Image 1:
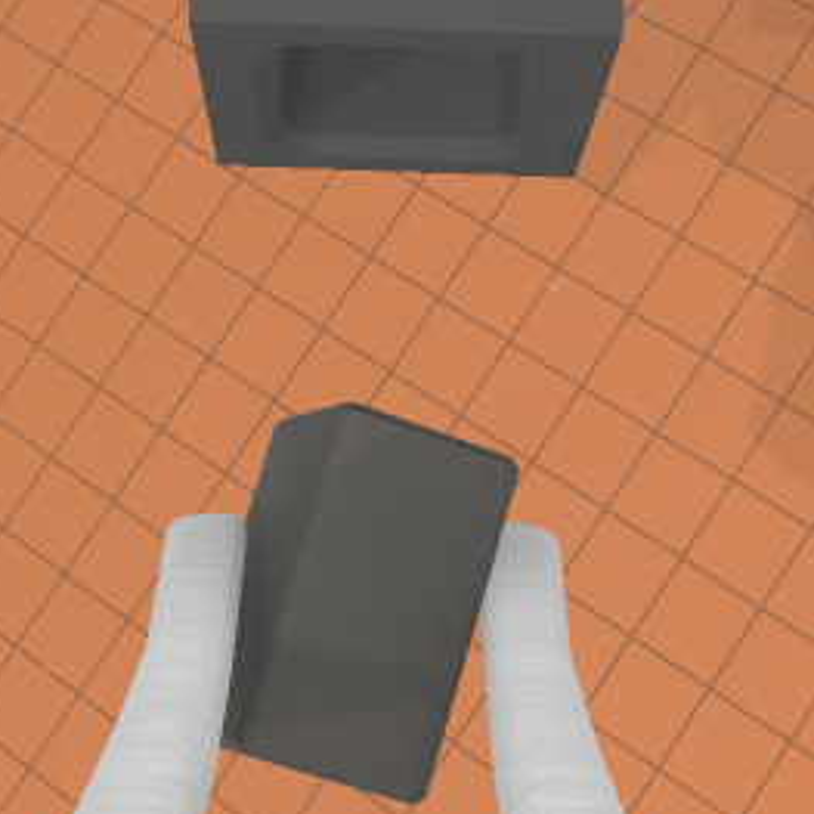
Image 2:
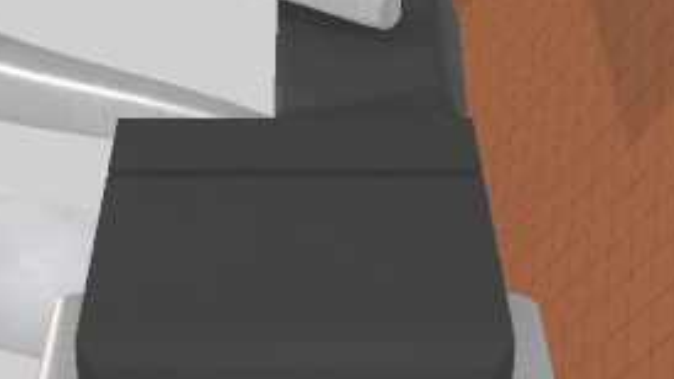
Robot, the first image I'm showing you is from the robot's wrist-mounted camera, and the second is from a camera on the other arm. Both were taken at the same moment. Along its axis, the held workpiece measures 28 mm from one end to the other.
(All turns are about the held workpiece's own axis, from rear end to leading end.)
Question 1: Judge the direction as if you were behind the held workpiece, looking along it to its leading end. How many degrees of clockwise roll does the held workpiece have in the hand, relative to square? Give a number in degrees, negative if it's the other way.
18
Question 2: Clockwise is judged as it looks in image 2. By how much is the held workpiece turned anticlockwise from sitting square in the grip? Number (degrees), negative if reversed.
18
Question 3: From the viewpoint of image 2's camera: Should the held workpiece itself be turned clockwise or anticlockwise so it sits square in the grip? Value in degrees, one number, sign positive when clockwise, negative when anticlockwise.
18
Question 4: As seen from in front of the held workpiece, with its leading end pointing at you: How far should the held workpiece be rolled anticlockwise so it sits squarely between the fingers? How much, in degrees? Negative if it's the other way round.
-18
